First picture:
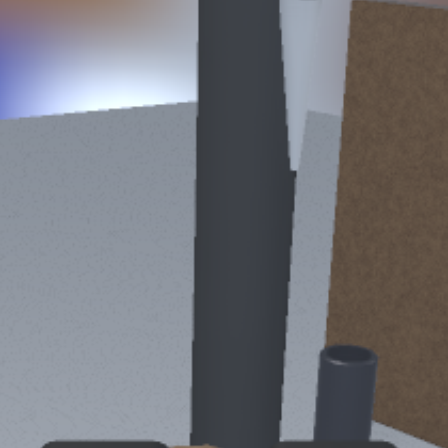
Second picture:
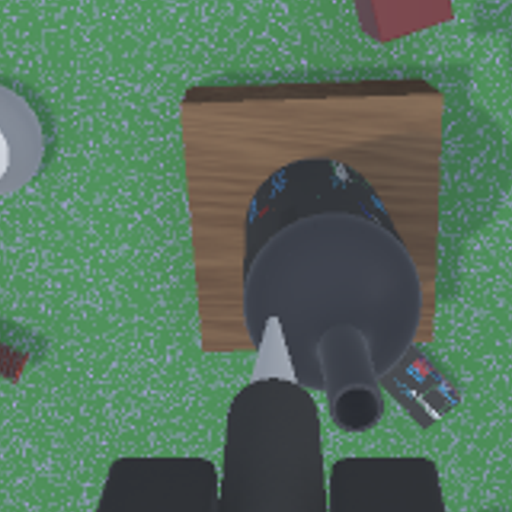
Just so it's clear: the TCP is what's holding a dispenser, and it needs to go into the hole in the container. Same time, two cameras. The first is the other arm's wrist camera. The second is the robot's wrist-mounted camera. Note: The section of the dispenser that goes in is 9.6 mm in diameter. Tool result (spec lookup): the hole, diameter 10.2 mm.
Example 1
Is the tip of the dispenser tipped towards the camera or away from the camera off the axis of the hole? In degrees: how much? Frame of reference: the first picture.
away, 2°
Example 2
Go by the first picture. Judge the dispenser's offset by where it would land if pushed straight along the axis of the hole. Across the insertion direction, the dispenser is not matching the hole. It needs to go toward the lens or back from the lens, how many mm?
Toward the lens, 35 mm.
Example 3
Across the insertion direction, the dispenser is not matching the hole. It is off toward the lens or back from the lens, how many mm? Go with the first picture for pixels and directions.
Back from the lens, 35 mm.
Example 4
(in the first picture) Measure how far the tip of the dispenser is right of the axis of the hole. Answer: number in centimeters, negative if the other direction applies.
-1.5
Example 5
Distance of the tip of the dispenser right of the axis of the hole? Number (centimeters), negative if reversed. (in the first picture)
-1.5
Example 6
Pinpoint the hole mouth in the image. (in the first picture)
(348, 353)
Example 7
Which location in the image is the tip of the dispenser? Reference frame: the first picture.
(294, 169)
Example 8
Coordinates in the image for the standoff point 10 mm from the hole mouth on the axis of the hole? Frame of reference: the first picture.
(352, 309)
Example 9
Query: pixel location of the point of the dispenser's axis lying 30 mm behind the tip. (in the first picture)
(299, 33)
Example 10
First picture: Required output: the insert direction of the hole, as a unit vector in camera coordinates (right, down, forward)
[-0.05, 0.90, 0.43]
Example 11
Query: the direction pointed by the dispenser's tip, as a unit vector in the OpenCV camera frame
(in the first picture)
[-0.02, 0.89, 0.46]
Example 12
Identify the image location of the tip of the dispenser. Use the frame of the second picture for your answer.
(273, 321)
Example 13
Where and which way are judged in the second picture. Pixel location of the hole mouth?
(356, 408)
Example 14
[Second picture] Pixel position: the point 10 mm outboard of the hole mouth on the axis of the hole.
(361, 427)
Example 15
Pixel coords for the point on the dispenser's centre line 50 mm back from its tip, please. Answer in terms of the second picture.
(273, 457)
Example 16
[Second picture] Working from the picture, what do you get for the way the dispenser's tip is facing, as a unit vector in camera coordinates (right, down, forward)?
[-0.03, -0.52, 0.85]
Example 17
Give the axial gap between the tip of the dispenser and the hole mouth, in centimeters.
3.2 cm
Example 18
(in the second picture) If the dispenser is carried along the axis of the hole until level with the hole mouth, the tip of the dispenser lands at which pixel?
(270, 270)
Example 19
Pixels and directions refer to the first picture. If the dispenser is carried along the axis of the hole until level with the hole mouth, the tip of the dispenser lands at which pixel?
(286, 301)
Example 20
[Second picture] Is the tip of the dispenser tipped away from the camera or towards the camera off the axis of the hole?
towards
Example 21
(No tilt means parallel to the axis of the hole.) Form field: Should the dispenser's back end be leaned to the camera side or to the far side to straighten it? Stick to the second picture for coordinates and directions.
The back end should be leaned 2° to the camera side.
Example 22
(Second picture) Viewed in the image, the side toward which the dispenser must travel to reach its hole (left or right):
Right
